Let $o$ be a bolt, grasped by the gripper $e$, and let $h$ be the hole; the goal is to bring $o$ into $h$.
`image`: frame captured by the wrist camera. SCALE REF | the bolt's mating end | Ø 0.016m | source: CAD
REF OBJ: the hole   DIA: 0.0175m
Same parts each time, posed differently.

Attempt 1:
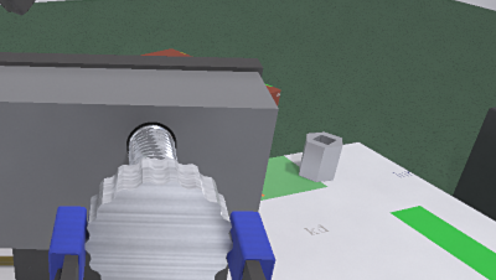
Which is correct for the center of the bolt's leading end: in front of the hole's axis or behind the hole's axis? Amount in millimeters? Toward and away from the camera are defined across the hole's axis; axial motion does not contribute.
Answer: 0.0 mm

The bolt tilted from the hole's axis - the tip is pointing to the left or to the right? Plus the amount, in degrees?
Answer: 0 deg

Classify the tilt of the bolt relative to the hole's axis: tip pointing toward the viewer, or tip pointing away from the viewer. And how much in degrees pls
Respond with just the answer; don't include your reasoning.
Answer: 0 deg

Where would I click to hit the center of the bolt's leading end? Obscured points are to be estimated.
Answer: (151, 145)

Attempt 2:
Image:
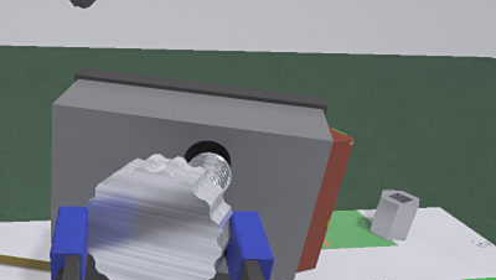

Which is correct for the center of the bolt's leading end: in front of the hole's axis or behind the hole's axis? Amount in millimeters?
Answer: 1.1 mm in front

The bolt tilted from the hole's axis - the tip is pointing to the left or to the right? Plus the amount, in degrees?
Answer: 12 deg right

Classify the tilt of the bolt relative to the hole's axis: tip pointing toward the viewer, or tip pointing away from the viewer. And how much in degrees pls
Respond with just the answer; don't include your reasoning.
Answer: 4 deg away

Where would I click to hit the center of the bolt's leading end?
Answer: (209, 174)
